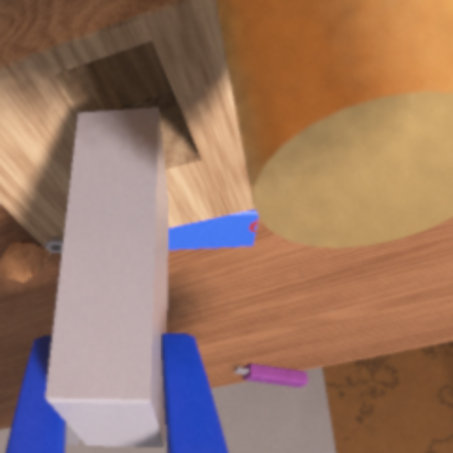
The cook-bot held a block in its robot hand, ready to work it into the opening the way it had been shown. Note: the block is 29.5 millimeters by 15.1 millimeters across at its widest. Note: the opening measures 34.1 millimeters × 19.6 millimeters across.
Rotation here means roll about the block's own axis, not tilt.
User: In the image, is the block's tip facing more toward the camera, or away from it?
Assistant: Away
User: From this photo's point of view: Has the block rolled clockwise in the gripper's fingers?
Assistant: No
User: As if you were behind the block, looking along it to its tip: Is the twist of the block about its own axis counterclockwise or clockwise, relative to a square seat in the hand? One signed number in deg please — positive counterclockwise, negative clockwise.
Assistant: +8
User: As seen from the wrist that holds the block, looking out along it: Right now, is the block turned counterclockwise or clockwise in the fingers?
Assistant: Counterclockwise
